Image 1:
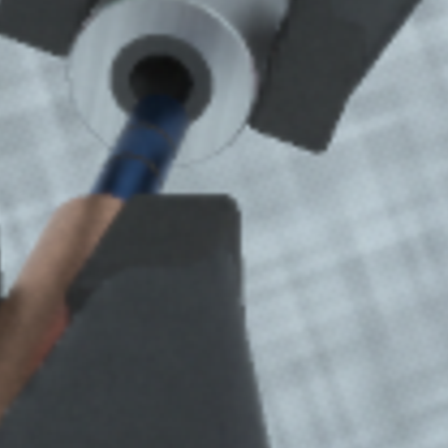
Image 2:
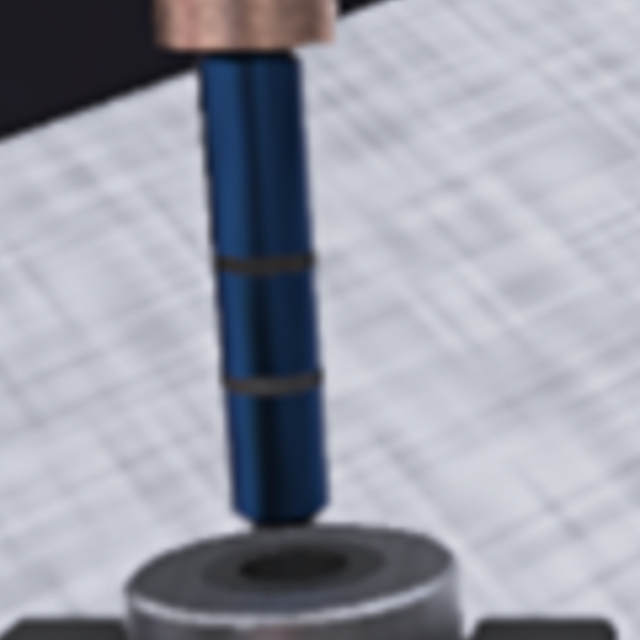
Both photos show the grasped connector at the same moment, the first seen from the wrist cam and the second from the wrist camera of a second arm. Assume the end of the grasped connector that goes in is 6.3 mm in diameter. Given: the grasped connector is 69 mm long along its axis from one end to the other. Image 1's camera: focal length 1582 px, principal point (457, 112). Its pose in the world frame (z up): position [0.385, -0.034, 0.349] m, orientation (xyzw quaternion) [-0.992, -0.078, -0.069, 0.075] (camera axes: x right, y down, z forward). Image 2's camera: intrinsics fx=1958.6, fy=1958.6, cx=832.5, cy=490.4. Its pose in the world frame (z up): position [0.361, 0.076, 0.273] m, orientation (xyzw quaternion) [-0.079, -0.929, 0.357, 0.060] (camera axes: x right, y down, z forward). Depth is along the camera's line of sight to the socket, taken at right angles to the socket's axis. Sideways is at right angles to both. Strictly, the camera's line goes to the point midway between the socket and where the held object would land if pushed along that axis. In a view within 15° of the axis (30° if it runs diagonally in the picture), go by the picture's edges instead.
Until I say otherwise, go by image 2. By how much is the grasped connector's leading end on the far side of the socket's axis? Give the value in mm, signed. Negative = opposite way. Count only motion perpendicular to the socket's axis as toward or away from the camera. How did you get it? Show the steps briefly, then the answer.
Image 2: tip at (282, 519), socket at (294, 566)
Image 1: tip at (161, 118), socket at (161, 82)
Let g be the gap along the axis, d the offset away from image 2's camera, and s the offset to the right in image 2
s ≈ -0.5 mm
In image 2 it looks 3.1 mm out along the axis: 0.96 g + 0.29 d = 3.1
In image 1 it looks 3.5 mm out along the axis: 0.42 g + 0.85 d + 0.32 s = 3.5
Solving: g = 2.3 mm, d = 3.2 mm
Answer: 3.2
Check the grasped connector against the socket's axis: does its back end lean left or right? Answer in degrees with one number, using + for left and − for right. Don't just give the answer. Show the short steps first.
Tip at (282, 519)
30 mm back along its center line: (248, 43)
If it were straight, that would be at (246, 42)
The difference has a component of 1.8 px right
At about 17.23 px/mm, that's 1.8 / 17.23 = 0.1 mm
Its back end leans asin(0.1 / 30) = 0° that way
Answer: 0
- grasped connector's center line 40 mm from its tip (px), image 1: (74, 300)
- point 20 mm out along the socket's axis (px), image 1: (123, 161)
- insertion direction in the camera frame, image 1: [0.01, -0.40, 0.92]
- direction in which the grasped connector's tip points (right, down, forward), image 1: [0.01, -0.38, 0.92]
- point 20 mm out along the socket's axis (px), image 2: (271, 251)
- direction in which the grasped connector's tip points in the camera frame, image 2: [-0.01, 0.96, 0.27]
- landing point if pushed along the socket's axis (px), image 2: (285, 553)
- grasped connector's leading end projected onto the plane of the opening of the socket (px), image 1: (164, 109)
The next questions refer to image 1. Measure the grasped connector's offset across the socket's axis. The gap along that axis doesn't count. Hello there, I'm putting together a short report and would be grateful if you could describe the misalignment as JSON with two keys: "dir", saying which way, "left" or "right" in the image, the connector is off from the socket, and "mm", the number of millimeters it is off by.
{"dir": "right", "mm": 1.6}
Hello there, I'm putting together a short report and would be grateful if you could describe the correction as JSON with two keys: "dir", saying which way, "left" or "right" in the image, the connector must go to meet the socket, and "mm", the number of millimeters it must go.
{"dir": "left", "mm": 1.6}
